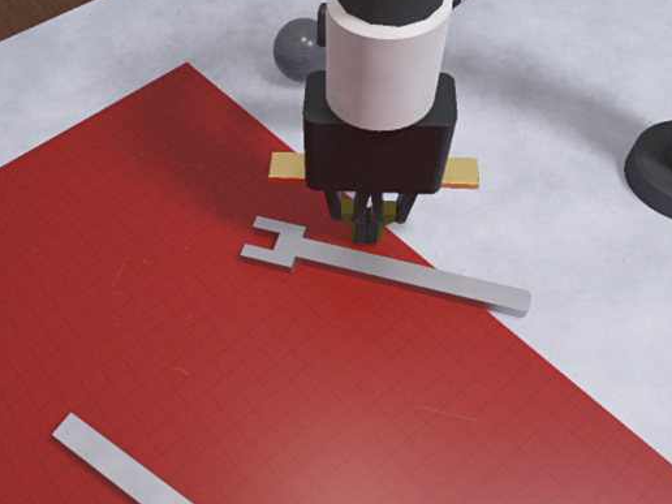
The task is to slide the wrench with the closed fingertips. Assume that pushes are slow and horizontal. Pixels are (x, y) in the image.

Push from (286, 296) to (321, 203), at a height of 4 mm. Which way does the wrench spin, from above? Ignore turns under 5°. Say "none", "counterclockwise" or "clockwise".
clockwise
